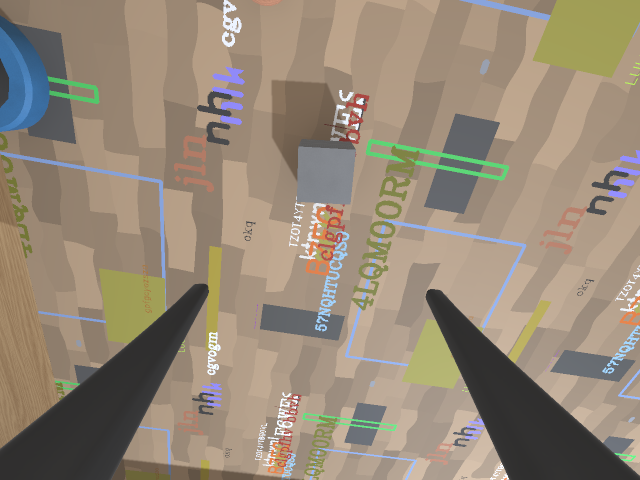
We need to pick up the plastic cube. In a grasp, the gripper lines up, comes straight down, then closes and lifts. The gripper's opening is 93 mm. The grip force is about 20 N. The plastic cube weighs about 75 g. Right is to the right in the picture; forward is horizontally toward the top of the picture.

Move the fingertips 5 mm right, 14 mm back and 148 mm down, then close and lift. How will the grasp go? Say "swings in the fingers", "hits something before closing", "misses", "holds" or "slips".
misses
